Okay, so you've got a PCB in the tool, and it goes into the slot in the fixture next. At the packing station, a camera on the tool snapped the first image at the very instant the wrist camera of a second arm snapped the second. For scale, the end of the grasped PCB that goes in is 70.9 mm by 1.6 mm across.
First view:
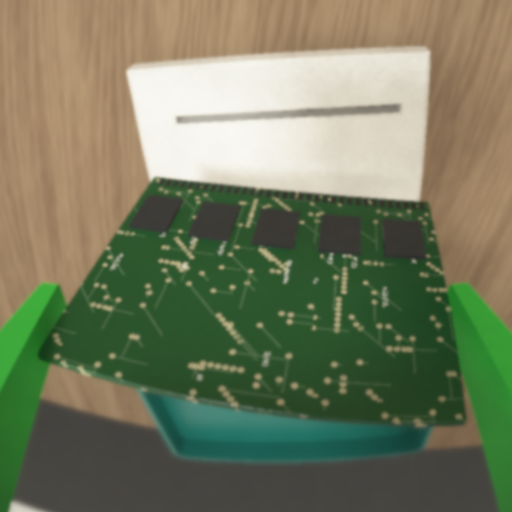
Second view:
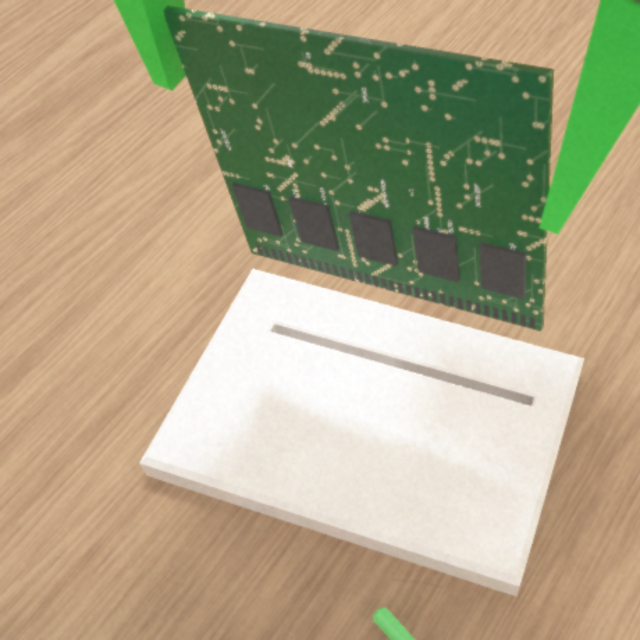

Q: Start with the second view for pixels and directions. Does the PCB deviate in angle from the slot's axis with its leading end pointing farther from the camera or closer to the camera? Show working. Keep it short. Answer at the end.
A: Leading end at (389, 288)
50 mm back along its center line: (352, 93)
If it were straight, that would be at (383, 98)
The difference has a component of 7.4 px farther from the camera
At about 3.79 px/mm, that's 7.4 / 3.79 = 2.0 mm
Its tail end leans asin(2.0 / 50) = 2° that way, so its leading end points closer to the camera
Answer: Closer

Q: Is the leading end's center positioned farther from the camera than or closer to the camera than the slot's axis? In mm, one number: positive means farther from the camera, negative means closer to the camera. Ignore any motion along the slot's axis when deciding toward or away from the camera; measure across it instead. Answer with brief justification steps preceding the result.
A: The second view: leading end at (389, 288), slot at (398, 362)
The first view: leading end at (288, 192), slot at (287, 114)
Let g be the gap along the axis, d the offset away from the second view's camera, and s the offset to the right in the second view
s ≈ -1.9 mm
In the second view it looks 16.4 mm out along the axis: 0.57 g + 0.82 d + 0.01 s = 16.4
In the first view it looks 19.4 mm out along the axis: 0.4 g - 0.83 d - 0.38 s = 19.4
Solving: g = 36.1 mm, d = -5.1 mm
Answer: -5.1

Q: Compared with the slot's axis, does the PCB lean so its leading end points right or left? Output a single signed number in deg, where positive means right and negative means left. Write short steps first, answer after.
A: Leading end at (389, 288)
50 mm back along its center line: (352, 93)
If it were straight, that would be at (383, 98)
The difference has a component of 31.0 px left
At about 5.83 px/mm, that's 31.0 / 5.83 = 5.3 mm
Its tail end leans asin(5.3 / 50) = 6° that way, so its leading end points right
Answer: 6

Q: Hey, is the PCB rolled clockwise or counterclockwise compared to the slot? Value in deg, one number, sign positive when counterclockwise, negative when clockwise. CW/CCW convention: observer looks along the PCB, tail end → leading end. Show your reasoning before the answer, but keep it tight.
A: Across its leading end, its midline runs from (258, 253) to (536, 327)
Matched to the slot, that would run from (252, 262) to (540, 316)
So it's rolled about 5° clockwise
Answer: -5
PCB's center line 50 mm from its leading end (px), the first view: (250, 355)
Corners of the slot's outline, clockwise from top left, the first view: (176, 117), (400, 104), (400, 113), (177, 125)
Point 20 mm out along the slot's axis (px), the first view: (287, 144)
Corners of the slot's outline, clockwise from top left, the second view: (274, 322), (533, 395), (530, 404), (270, 330)
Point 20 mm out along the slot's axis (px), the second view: (397, 314)
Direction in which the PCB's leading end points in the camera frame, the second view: [0.11, 0.56, 0.82]
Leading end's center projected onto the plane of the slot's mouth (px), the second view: (391, 378)
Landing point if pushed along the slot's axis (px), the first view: (288, 130)

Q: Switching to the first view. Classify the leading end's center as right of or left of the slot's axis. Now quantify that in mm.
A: Right, 0.4 mm

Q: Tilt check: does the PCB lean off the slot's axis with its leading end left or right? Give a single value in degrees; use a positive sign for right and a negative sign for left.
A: 6

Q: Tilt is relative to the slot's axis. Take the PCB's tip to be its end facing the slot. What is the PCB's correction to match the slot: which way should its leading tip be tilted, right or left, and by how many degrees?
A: Left, 6 degrees
